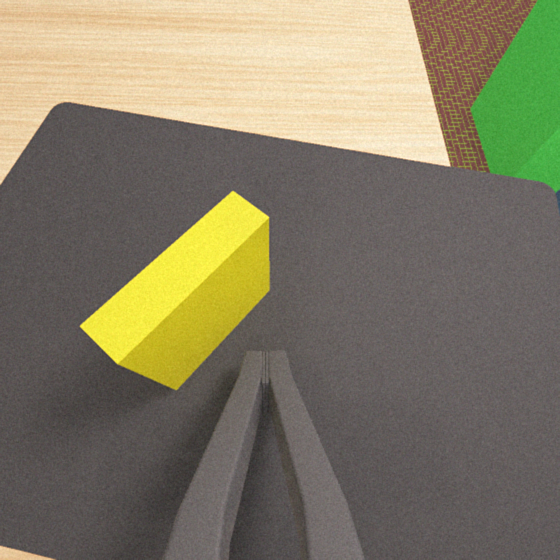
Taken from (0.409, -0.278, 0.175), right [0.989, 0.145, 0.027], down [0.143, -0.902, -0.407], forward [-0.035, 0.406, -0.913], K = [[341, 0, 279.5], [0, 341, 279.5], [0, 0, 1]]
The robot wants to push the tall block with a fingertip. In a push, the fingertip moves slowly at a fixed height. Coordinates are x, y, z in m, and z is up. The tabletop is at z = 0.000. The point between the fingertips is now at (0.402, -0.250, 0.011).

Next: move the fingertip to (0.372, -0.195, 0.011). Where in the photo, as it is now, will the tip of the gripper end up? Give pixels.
(228, 255)

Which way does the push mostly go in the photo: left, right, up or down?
up

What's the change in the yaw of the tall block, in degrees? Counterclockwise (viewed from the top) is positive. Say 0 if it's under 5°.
26
